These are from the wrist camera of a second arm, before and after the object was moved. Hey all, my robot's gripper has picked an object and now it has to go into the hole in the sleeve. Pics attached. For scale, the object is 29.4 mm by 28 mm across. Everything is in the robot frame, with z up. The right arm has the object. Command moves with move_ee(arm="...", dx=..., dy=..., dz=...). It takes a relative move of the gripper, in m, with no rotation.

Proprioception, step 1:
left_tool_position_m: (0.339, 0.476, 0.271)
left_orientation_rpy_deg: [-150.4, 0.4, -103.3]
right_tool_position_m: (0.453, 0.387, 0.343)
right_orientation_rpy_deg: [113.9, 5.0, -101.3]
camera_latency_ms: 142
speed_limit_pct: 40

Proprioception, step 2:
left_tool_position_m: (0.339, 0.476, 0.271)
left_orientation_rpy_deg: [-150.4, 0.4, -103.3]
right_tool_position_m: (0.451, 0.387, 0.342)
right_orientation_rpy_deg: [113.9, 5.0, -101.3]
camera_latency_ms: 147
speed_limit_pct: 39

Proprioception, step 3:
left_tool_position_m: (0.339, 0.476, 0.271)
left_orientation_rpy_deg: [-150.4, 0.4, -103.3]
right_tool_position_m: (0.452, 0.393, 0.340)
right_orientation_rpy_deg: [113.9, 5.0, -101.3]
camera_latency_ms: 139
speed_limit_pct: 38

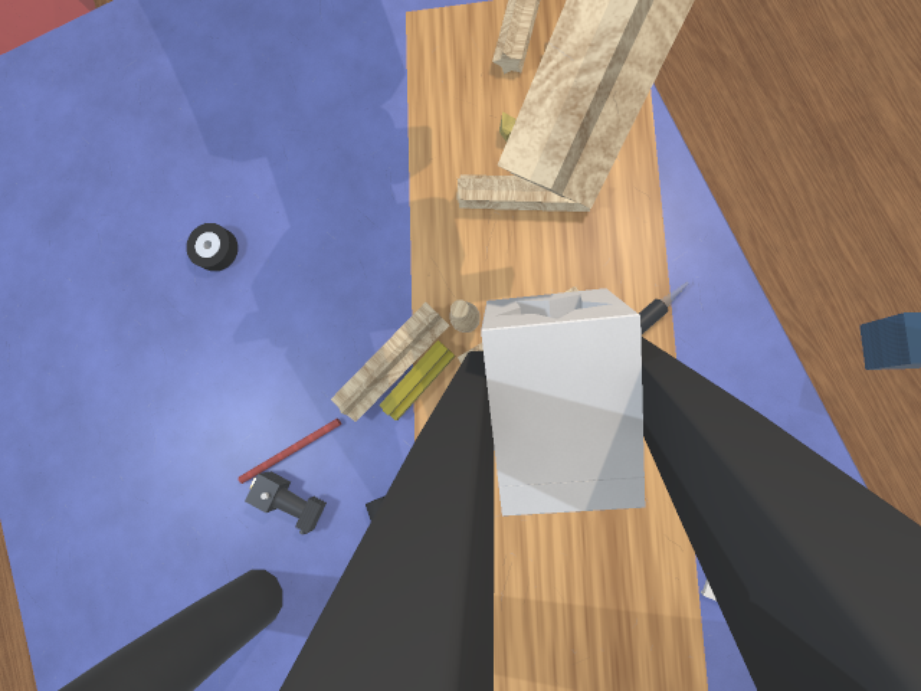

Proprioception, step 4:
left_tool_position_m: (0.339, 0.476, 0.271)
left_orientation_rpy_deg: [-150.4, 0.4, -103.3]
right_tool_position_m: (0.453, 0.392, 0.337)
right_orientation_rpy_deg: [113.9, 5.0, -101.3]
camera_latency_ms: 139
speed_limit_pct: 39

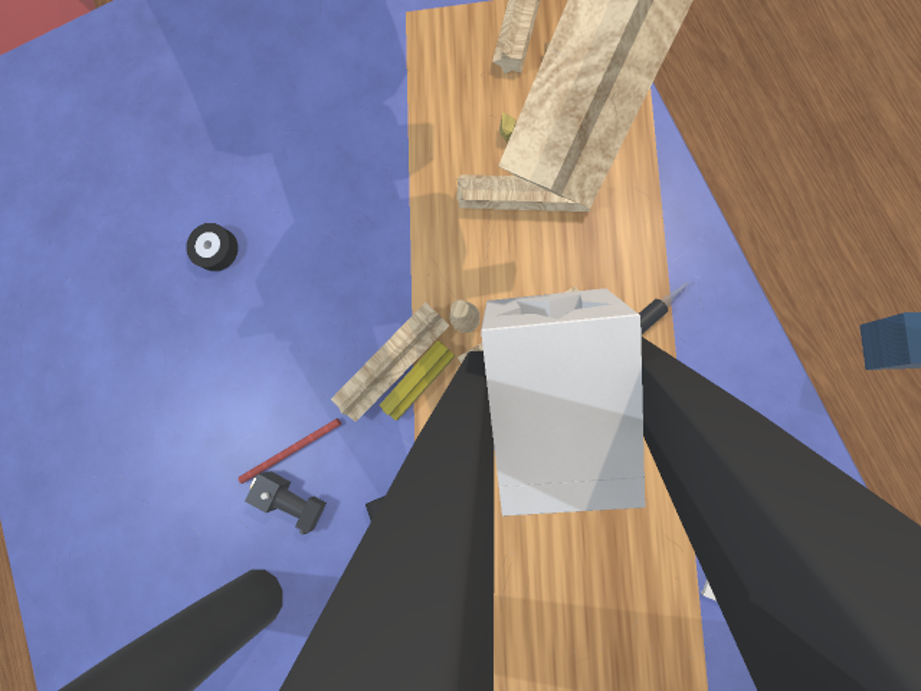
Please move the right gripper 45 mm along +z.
move_ee(arm="right", dx=0.000, dy=0.000, dz=0.045)
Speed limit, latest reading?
39%
